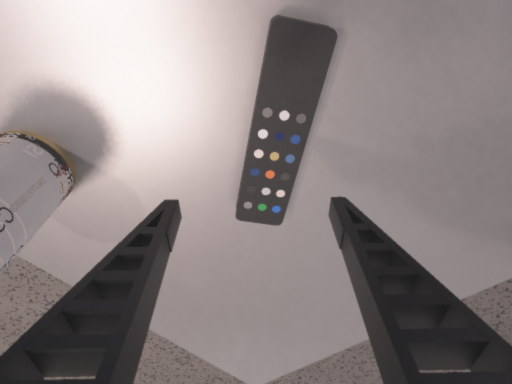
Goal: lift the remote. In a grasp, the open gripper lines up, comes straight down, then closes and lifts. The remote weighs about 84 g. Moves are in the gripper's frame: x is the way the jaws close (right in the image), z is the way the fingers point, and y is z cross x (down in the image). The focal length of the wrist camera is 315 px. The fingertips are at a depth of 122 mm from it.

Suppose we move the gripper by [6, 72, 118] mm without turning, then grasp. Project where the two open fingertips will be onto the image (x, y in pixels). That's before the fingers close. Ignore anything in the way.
[227, 192] and [297, 191]

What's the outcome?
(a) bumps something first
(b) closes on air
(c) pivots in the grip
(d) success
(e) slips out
d
